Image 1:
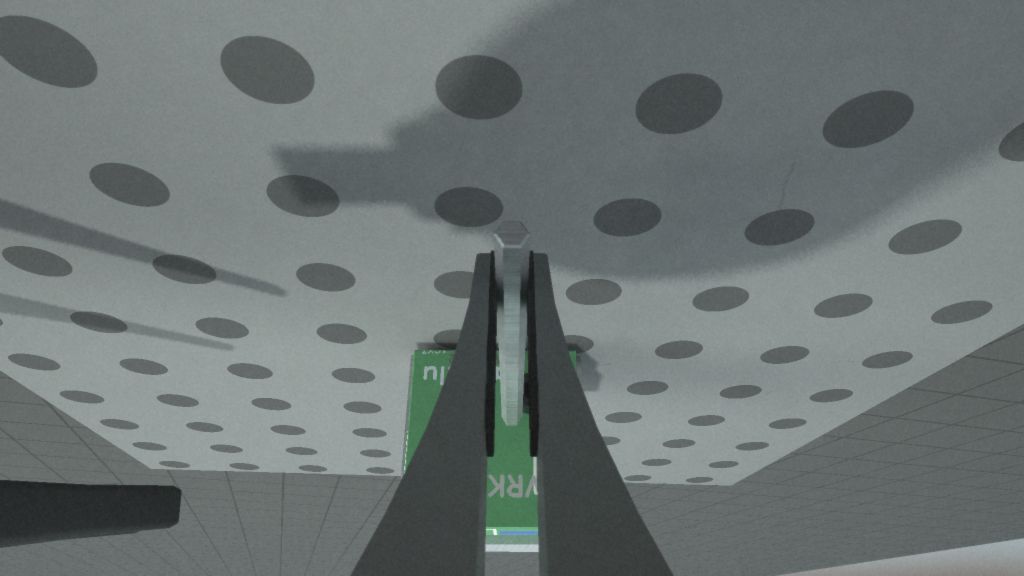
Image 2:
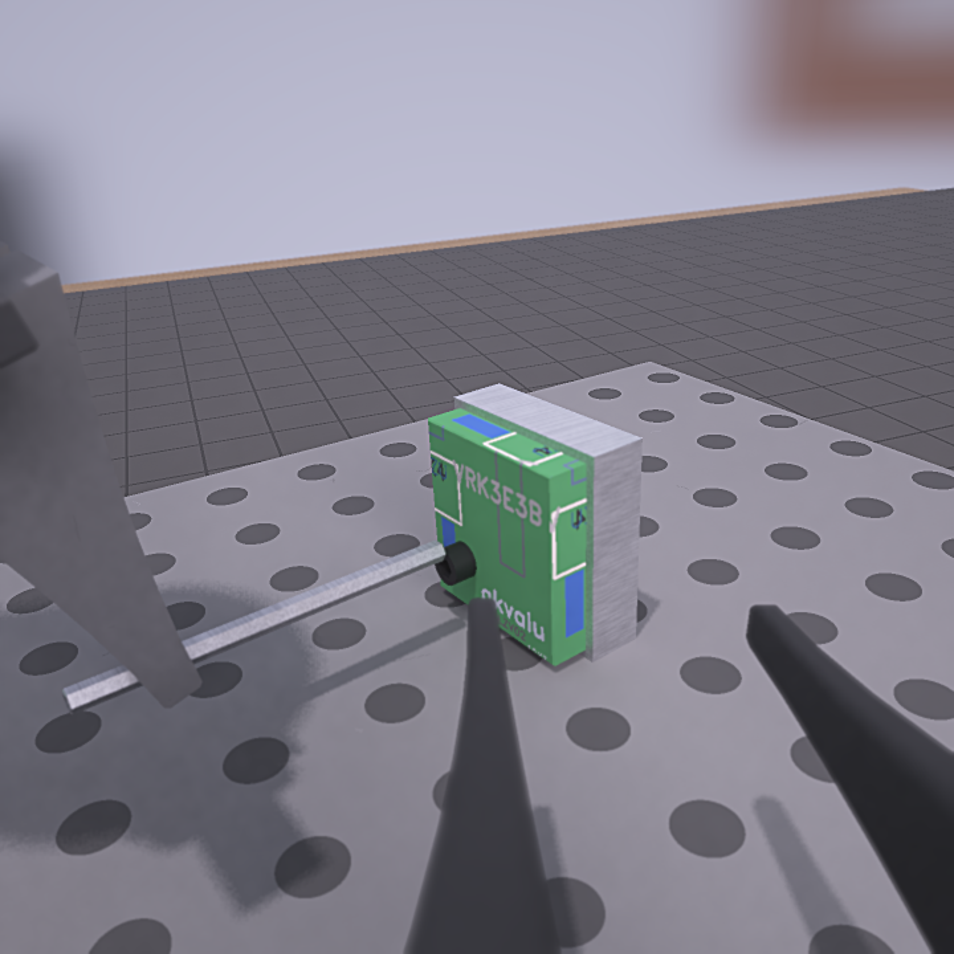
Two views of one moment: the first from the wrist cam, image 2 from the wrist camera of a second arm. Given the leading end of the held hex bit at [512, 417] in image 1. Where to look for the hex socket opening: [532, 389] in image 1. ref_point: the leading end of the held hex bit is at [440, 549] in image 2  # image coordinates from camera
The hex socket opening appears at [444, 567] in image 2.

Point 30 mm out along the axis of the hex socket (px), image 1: [535, 341]
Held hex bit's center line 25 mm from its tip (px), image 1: [512, 380]
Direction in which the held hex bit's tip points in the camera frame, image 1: [0.00, 0.48, 0.88]
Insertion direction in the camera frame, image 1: [0.00, 0.48, 0.88]
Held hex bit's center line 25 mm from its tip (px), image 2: [343, 589]
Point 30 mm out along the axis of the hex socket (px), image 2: [333, 614]
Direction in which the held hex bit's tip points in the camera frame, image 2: [0.80, -0.29, 0.53]
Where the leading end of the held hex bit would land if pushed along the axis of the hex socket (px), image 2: [455, 543]
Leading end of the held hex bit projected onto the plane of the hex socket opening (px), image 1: [512, 422]
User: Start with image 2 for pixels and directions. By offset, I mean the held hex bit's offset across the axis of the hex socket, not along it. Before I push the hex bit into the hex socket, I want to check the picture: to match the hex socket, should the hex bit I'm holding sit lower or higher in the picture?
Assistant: lower
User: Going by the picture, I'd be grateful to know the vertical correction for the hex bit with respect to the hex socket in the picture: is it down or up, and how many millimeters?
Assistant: Down, 4.2 mm
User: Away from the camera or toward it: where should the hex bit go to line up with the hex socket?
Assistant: Away from it
